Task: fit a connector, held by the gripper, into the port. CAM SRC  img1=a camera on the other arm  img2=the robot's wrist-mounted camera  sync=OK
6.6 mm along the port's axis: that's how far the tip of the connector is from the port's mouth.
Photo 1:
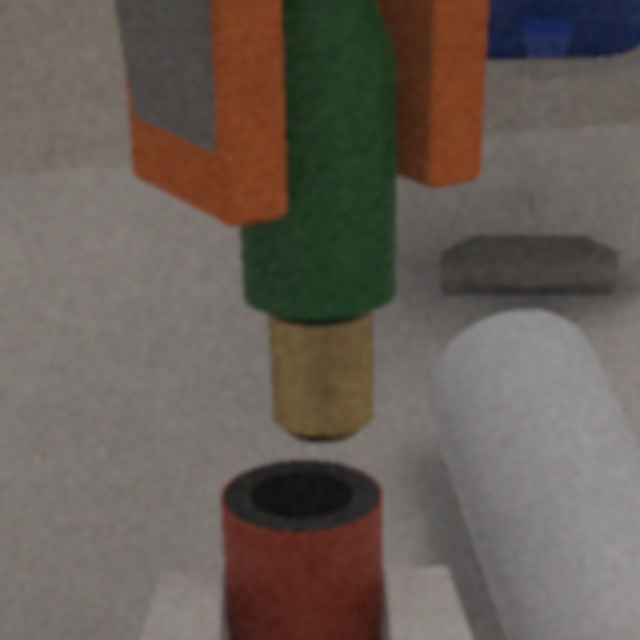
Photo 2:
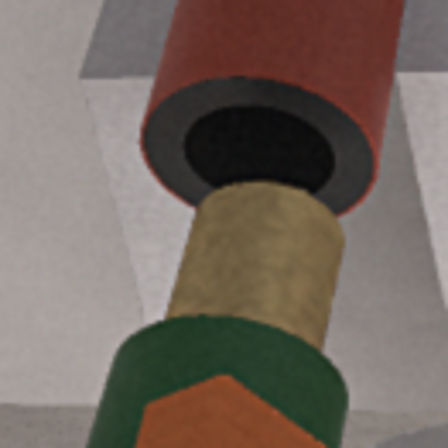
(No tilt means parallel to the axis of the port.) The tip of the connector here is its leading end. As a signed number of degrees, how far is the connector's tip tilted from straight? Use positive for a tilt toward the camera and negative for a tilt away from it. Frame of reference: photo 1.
+2°
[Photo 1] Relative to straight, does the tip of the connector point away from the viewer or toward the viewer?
toward
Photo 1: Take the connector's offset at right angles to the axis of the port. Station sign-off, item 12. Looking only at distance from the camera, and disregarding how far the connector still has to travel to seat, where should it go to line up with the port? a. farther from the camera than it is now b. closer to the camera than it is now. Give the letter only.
b
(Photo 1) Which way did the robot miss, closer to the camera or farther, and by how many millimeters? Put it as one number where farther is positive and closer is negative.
+1 mm
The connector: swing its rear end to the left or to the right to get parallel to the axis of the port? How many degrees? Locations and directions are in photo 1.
right, 1 degree
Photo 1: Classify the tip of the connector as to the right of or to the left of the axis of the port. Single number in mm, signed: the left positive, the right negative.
-2
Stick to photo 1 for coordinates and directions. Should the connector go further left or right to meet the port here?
left
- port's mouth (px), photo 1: (301,495)
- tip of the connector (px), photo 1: (323,429)
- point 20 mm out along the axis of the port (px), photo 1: (297,308)
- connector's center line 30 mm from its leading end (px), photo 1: (314,121)
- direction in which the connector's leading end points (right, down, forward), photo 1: [0.04, 0.86, 0.50]
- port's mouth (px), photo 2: (259,155)
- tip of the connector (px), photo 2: (273,216)
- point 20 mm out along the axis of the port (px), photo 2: (204,397)
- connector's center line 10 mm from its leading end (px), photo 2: (243,336)
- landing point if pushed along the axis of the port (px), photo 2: (289,141)
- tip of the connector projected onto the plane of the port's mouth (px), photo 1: (324,488)
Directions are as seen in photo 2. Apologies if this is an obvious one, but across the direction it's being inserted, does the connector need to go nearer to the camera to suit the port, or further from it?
further
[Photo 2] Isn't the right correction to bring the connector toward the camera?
No
